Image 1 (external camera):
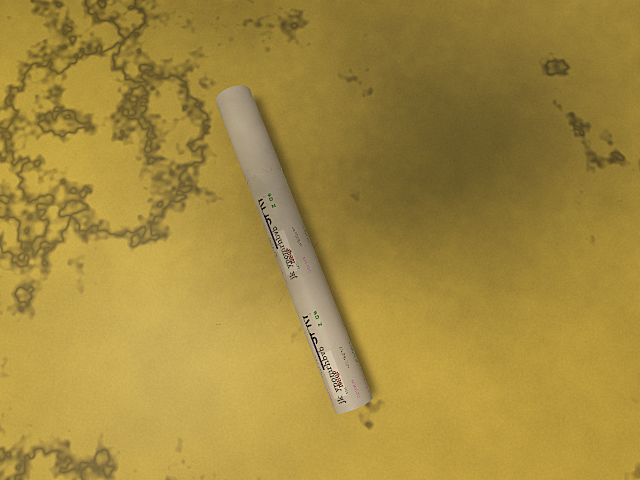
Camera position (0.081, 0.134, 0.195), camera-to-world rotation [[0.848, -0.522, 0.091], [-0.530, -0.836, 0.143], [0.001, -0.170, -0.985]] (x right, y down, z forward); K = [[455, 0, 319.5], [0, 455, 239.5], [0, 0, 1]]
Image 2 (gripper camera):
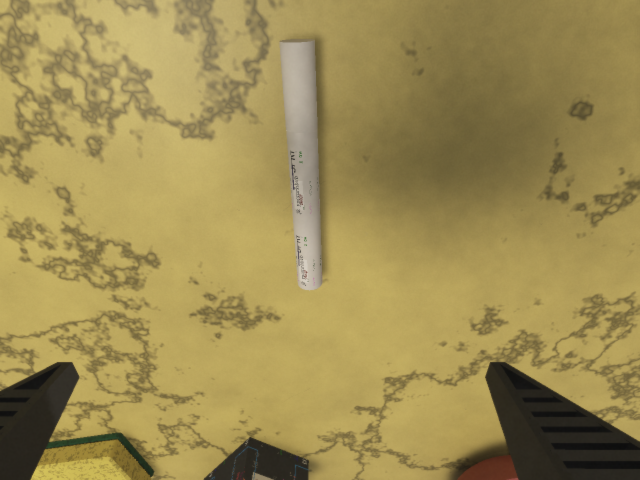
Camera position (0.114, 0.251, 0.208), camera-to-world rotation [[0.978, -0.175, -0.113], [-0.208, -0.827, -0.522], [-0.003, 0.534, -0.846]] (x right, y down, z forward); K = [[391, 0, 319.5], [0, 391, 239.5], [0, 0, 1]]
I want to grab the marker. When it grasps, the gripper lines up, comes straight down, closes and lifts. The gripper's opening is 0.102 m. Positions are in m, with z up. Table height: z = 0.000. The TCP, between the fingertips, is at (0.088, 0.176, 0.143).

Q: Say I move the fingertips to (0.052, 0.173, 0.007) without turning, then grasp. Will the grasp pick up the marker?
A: Yes

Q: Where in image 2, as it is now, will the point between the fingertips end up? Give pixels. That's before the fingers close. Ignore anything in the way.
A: (240, 183)

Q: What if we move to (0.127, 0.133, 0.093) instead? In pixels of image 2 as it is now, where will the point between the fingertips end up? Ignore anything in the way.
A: (413, 325)

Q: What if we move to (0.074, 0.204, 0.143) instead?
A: (182, 293)

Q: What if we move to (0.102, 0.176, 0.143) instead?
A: (336, 361)
